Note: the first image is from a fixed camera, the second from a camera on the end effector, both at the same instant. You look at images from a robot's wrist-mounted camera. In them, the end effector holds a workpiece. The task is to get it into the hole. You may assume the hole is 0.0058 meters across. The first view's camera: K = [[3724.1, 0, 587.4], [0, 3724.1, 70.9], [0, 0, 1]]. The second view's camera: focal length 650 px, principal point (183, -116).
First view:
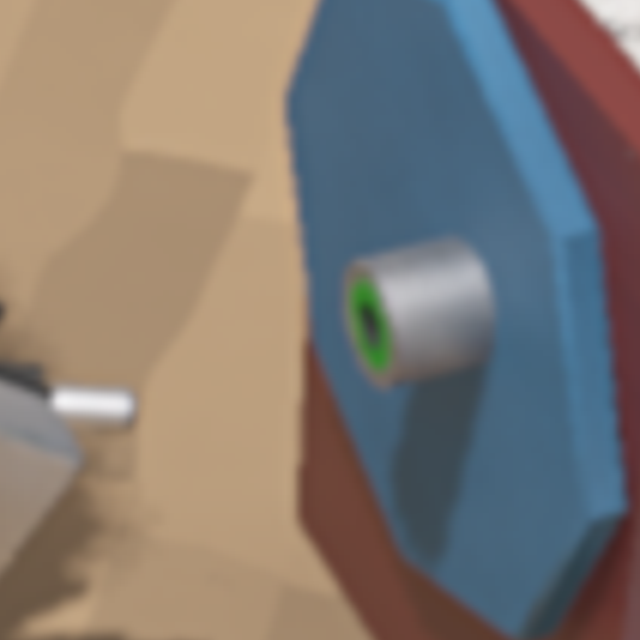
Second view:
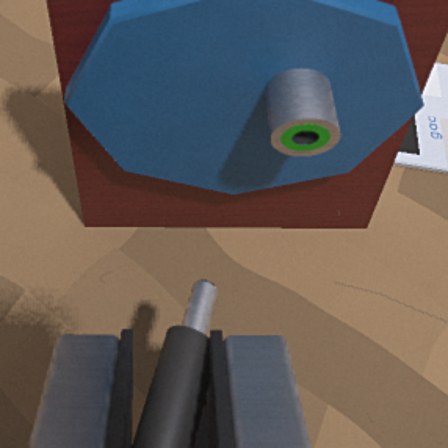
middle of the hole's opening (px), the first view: (370, 325)
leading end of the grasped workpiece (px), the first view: (133, 411)
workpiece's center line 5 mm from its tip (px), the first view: (90, 409)
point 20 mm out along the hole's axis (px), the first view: (203, 367)
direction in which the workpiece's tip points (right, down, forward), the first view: [0.96, 0.08, 0.25]
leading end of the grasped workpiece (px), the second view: (206, 285)
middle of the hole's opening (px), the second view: (305, 137)
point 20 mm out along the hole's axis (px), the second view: (321, 237)
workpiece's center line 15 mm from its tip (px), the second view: (185, 364)
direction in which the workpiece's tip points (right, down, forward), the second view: [0.30, -0.48, 0.83]
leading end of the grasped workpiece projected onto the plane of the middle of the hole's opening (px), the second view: (204, 190)
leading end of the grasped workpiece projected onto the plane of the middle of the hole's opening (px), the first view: (290, 371)
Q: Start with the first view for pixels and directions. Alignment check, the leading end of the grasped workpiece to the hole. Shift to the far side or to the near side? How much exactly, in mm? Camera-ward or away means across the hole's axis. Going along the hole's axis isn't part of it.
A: 30.3 mm to the near side
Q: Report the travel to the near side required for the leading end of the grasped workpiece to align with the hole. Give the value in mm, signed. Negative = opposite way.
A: 30.3
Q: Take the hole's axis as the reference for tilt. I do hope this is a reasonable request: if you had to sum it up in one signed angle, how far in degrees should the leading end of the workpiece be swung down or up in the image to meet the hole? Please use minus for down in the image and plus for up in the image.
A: +17°
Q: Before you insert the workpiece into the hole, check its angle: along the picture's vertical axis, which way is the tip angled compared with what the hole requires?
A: Down
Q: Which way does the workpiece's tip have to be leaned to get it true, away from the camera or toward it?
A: Away
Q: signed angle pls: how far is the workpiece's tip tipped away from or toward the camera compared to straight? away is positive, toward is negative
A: -8°
